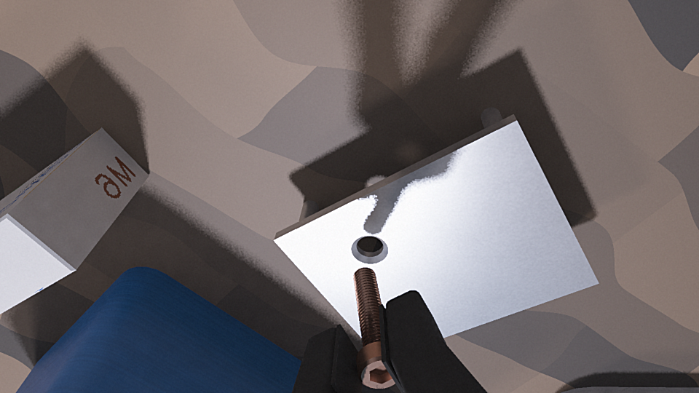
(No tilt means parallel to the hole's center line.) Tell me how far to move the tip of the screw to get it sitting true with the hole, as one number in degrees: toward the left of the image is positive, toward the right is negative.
-9°

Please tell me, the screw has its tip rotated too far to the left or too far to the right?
Too far to the left.

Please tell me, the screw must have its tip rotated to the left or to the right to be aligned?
To the right.

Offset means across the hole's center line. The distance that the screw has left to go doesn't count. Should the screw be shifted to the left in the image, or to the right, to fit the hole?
It should be shifted to the right.

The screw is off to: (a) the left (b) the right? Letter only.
a

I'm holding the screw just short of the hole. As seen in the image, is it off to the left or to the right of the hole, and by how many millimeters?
To the left, 1 mm

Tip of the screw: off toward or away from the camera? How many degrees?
Away, 5°

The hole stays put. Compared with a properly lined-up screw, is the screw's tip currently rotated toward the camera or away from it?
The tip is rotated 5° away from the camera.

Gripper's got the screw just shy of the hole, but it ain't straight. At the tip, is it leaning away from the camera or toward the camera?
Away

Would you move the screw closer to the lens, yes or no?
No

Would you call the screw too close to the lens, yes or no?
Yes
